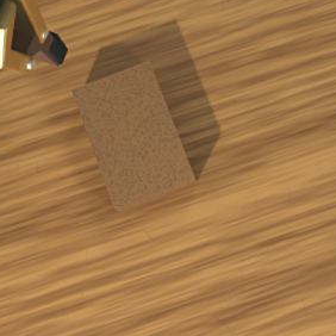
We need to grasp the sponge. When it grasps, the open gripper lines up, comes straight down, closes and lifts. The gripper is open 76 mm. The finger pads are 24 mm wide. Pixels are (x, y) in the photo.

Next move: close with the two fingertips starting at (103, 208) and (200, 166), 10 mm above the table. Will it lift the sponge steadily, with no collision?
Yes.
